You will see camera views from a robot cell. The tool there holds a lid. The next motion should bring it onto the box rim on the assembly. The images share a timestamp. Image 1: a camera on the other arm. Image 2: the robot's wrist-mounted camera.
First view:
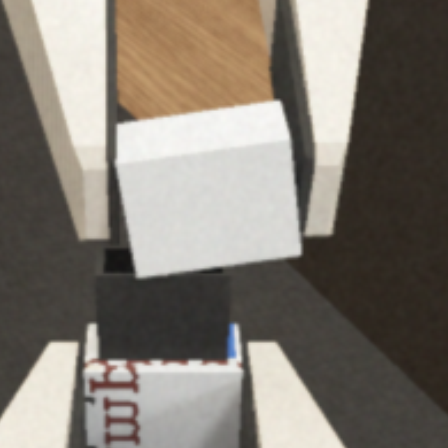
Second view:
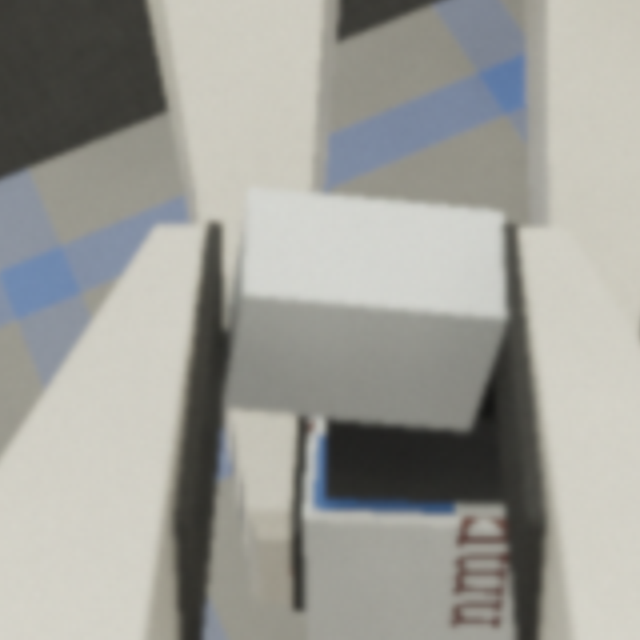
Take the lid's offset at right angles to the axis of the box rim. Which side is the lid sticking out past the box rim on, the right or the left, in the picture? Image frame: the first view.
right

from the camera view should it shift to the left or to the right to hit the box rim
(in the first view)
to the left

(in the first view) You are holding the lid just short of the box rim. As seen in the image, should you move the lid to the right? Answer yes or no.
No

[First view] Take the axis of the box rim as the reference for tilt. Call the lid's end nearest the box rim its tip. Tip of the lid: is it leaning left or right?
Right.

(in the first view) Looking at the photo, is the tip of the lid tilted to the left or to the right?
To the right.

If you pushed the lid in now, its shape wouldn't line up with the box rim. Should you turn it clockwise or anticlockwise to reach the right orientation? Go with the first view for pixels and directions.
Turn it clockwise.

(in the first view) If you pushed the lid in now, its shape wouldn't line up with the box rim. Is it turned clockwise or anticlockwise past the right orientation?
It's turned anticlockwise past it.

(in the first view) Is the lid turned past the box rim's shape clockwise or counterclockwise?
counterclockwise
